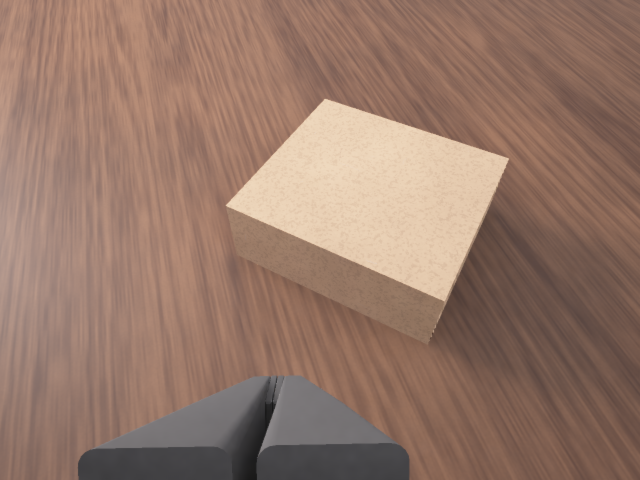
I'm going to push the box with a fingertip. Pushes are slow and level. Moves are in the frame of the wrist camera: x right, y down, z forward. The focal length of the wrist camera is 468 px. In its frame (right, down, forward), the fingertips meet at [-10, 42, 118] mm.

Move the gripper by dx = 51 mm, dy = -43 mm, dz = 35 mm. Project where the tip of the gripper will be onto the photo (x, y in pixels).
[445, 235]

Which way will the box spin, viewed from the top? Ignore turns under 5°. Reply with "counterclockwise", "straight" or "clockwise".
counterclockwise

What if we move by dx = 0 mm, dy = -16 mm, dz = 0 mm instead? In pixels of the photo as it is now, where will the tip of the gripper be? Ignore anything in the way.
[278, 340]

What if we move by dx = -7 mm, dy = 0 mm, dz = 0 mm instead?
[251, 405]
